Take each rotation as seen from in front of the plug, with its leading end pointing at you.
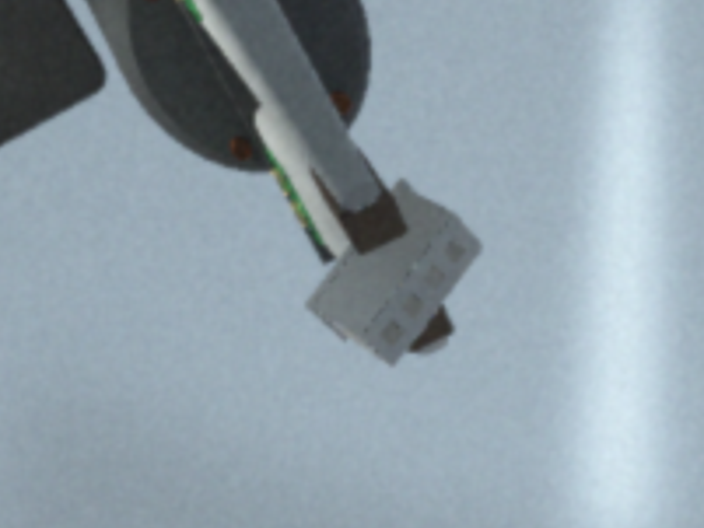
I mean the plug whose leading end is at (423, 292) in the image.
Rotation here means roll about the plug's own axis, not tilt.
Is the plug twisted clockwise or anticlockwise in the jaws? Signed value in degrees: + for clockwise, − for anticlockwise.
-17.5

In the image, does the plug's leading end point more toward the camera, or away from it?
Toward
